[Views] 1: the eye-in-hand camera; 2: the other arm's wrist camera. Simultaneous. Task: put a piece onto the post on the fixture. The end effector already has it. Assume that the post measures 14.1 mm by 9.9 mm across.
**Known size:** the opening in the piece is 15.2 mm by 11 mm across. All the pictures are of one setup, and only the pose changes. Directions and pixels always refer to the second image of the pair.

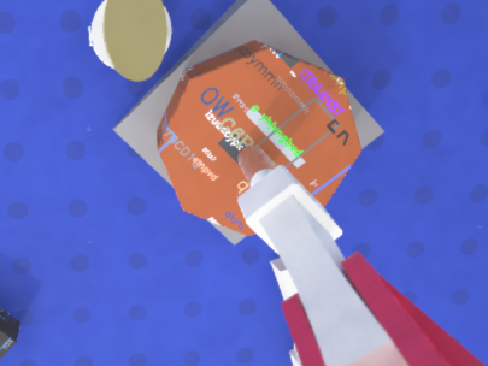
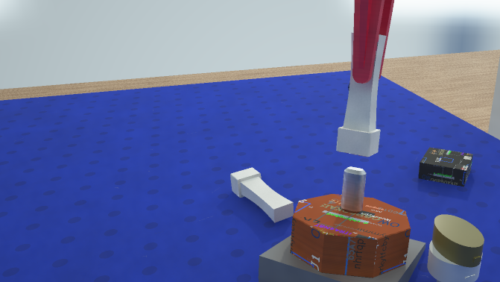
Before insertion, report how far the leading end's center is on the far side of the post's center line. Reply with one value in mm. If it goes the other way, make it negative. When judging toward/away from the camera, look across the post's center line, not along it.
0
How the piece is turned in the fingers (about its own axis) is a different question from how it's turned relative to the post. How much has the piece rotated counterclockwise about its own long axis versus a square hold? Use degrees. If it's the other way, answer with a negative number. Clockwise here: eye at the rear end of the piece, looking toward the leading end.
0.0
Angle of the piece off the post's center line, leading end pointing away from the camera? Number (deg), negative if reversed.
0.0
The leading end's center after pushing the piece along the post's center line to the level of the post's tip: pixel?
(355, 168)
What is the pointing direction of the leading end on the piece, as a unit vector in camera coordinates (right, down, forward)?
[-0.08, 0.96, 0.27]

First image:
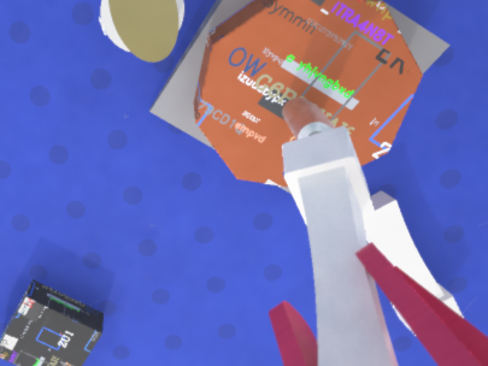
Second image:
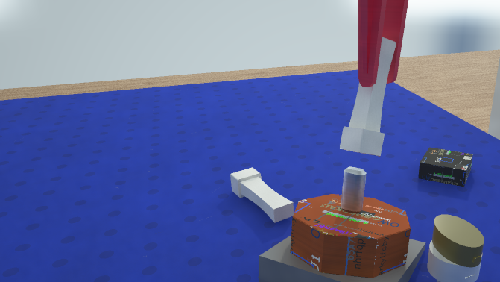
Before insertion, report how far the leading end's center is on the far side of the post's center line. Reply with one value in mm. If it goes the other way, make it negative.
2
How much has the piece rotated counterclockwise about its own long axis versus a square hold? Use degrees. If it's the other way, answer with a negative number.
-16.4
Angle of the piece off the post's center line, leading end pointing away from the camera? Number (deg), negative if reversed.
-12.3
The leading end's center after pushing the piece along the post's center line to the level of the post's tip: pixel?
(358, 168)
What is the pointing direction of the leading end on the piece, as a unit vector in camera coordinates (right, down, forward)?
[-0.18, 0.98, 0.06]

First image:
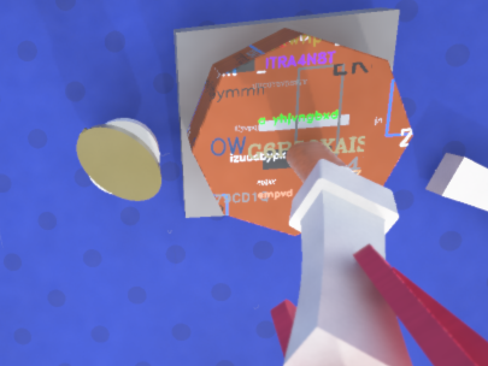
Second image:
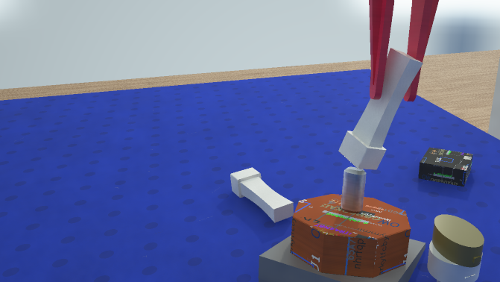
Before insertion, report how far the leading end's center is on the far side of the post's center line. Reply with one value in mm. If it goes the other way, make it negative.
2
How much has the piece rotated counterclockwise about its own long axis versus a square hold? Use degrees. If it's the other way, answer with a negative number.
22.7
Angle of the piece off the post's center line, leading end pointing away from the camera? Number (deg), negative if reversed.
6.5
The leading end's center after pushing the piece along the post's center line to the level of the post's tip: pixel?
(356, 168)
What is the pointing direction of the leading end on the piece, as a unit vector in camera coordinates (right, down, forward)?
[-0.38, 0.85, 0.37]
